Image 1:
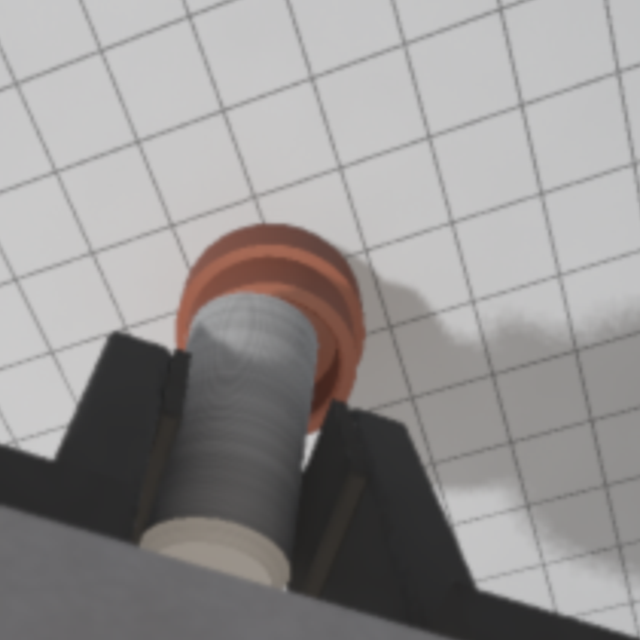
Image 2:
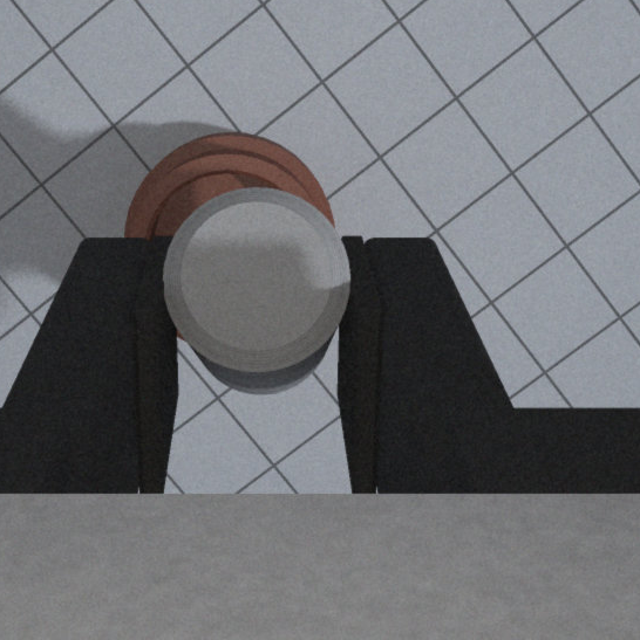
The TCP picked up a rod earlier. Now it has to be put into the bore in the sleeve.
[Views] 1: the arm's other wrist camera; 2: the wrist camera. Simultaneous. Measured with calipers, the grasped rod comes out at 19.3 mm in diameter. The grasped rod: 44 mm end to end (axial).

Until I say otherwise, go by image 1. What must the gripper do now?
Tilt the rod's rear end 4° to the right and 19° toward the viewer, pivoting on its tip. Shift the rod 2 mm to the right and 10 mm away from the viewer. Then guide it straight in.
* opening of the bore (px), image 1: [267, 367]
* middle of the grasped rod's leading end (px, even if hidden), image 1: [255, 333]
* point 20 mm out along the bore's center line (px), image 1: [264, 427]
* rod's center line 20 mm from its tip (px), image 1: [236, 432]
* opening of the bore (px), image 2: [228, 254]
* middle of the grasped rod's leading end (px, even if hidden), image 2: [261, 326]
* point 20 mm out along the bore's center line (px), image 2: [224, 278]
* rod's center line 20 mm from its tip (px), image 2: [259, 307]
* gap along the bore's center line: 9 mm
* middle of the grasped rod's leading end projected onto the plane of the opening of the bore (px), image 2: [261, 313]
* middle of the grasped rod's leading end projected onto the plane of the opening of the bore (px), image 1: [257, 310]
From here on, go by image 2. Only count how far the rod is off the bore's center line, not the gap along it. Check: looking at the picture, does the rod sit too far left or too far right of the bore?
Too far right
